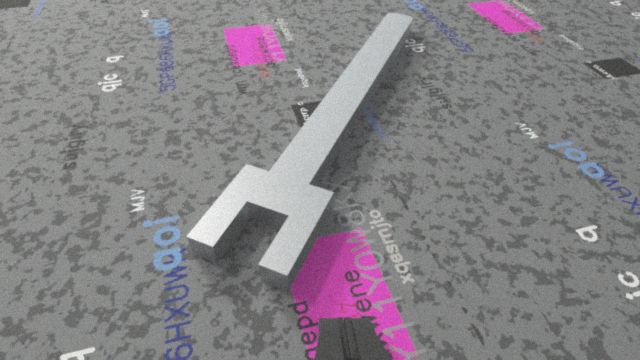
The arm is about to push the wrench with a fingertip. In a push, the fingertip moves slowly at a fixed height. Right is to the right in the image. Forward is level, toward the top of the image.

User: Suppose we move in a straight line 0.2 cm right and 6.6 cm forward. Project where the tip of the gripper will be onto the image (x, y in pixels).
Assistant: [342, 170]

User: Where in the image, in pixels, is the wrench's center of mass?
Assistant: [338, 113]

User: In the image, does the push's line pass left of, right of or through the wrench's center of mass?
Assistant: Through it

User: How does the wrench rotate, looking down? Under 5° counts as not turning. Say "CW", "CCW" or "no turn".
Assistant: no turn

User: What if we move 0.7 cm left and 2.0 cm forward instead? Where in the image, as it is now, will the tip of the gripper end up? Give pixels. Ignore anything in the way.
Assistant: [320, 267]

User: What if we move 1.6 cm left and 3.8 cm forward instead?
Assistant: [294, 223]
